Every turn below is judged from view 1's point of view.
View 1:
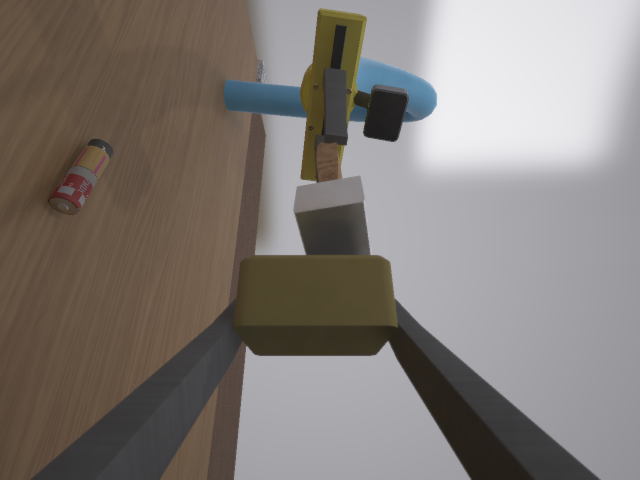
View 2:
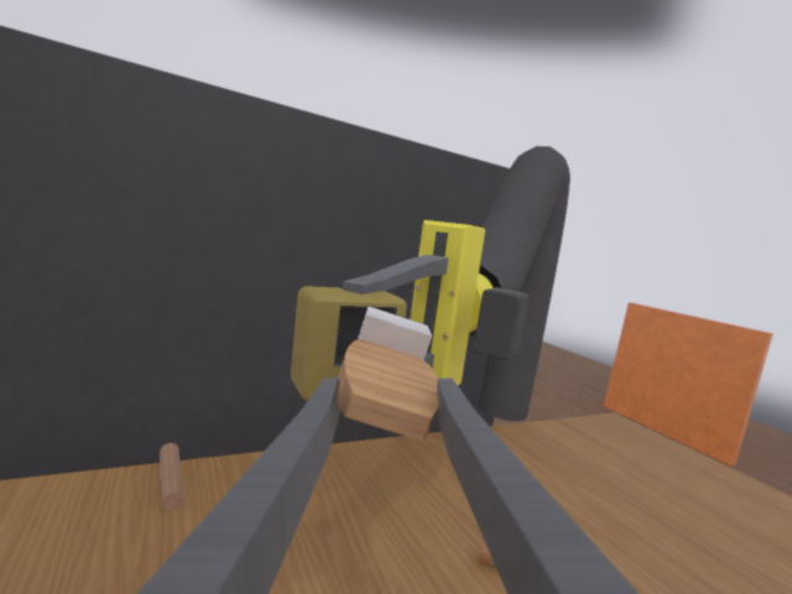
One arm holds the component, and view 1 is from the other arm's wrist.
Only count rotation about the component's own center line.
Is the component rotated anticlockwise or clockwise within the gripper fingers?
Anticlockwise
